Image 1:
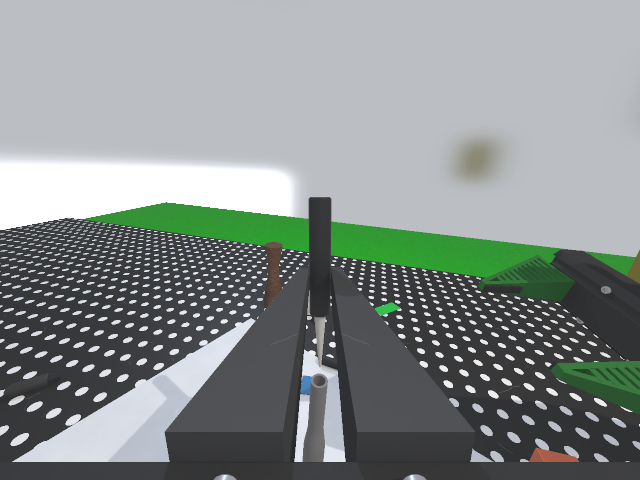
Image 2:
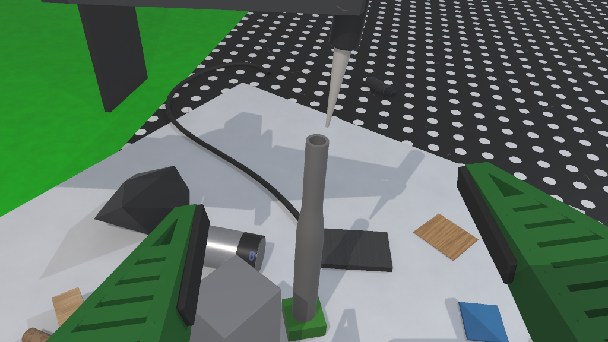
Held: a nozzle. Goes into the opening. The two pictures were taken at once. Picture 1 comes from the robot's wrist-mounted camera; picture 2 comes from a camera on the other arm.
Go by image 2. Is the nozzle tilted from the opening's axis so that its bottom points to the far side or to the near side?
Near side
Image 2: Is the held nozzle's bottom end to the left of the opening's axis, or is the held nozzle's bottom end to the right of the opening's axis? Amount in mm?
Right, 4.3 mm
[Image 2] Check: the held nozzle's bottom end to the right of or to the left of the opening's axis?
Right
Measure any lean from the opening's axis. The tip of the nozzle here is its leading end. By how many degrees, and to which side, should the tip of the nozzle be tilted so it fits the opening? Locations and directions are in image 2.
6° to the right
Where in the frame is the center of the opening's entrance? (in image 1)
(319, 380)
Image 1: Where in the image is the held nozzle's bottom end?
(320, 366)
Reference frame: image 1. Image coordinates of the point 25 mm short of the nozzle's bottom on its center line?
(320, 336)
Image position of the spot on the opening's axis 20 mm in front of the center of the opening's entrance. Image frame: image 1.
(321, 358)
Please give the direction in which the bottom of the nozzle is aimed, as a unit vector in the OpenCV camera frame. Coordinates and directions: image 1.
[0.00, 0.98, 0.22]
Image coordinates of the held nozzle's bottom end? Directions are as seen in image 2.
(327, 126)
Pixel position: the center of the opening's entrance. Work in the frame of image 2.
(317, 140)
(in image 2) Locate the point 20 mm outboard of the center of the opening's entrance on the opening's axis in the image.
(320, 107)
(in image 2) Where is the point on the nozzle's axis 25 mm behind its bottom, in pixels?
(336, 81)
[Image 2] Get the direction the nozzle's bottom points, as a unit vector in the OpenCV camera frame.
[-0.15, 0.82, 0.55]
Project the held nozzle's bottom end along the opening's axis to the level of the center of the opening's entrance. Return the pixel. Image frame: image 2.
(325, 140)
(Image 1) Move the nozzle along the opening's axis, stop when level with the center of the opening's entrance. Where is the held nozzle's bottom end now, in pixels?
(319, 375)
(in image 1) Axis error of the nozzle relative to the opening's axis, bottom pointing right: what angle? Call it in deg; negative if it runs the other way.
4
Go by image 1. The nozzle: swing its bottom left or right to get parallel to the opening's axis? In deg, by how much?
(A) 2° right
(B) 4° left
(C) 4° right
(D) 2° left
B
